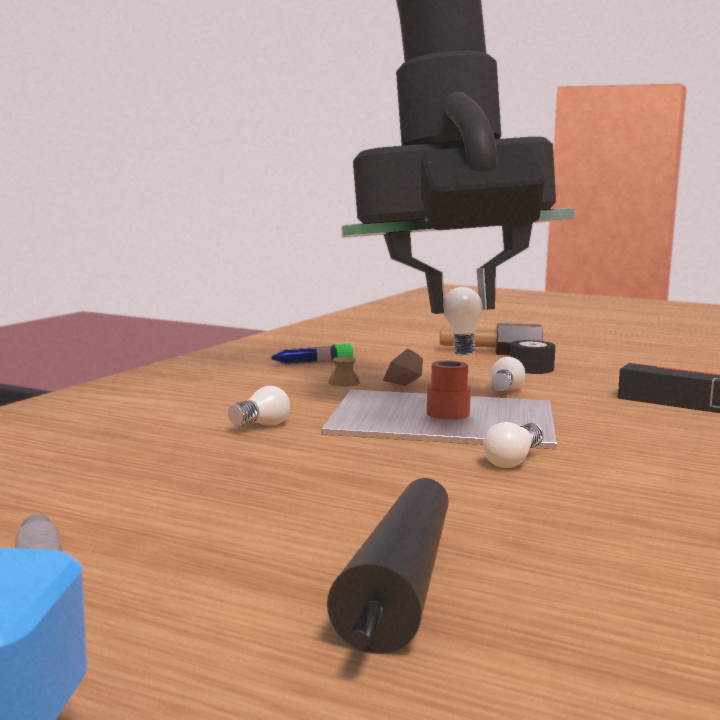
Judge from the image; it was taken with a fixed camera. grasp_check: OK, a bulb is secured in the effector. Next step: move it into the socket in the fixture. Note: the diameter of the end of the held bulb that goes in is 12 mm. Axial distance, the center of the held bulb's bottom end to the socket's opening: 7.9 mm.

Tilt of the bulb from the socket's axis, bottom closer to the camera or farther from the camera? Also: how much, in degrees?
2° farther

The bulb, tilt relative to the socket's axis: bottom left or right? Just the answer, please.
Right

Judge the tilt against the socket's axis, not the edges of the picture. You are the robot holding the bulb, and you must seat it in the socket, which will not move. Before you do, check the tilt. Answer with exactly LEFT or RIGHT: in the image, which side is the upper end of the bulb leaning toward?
LEFT

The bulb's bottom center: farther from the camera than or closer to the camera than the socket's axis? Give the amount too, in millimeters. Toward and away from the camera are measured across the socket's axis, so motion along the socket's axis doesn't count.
Unclear from this view: probably between 17 mm closer and 5 mm closer. I'd look again from closer, or from another side.
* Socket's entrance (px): (450, 364)
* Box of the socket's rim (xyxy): [438, 361, 461, 366]
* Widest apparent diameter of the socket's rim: 23 px
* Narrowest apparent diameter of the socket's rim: 5 px
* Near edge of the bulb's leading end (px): (464, 355)
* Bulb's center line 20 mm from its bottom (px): (462, 317)
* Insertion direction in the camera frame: [-0.02, 0.98, 0.22]
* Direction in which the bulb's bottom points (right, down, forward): [0.07, 0.97, 0.24]
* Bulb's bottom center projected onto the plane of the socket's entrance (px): (463, 367)
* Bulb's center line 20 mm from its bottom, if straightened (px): (465, 317)
